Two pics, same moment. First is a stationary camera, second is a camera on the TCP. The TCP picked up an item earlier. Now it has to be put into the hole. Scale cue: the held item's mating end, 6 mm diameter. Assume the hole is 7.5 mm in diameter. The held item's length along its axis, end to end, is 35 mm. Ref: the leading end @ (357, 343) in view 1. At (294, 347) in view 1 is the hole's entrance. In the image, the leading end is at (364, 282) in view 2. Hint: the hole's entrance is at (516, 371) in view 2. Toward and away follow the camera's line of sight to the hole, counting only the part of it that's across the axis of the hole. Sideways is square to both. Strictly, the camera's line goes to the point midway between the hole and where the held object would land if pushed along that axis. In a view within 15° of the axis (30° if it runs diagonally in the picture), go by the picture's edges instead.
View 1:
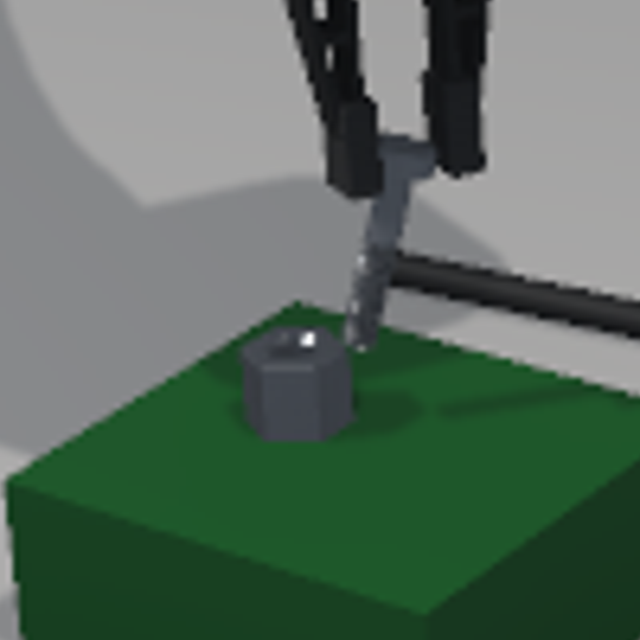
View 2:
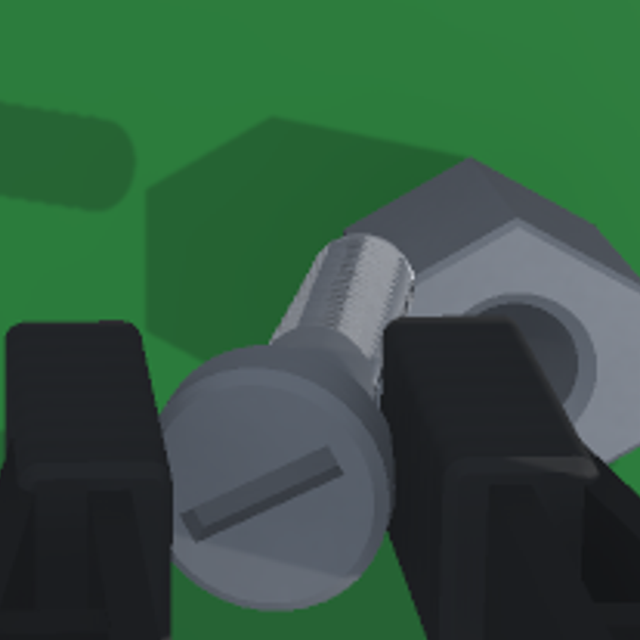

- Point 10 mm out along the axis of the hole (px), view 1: (290, 291)
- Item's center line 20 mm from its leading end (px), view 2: (310, 392)
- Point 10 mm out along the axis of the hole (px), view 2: (556, 433)
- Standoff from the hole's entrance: 1 mm
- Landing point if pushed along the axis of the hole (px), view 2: (361, 277)
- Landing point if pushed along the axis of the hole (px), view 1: (358, 348)
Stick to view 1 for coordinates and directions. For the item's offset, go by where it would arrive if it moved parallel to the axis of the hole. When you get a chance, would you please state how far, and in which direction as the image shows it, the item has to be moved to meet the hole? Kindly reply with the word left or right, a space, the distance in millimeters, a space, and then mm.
left 10 mm
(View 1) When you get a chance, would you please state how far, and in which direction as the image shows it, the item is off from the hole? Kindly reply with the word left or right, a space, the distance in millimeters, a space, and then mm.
right 10 mm
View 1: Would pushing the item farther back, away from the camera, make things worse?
No
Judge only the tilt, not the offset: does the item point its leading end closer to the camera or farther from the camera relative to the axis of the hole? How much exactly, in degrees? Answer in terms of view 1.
5 deg closer
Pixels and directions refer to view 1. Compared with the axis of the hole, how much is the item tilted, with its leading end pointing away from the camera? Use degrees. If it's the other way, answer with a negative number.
-5
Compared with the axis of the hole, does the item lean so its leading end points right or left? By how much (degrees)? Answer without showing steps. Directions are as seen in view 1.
16 deg left
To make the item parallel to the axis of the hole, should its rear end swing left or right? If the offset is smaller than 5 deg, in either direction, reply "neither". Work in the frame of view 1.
Left
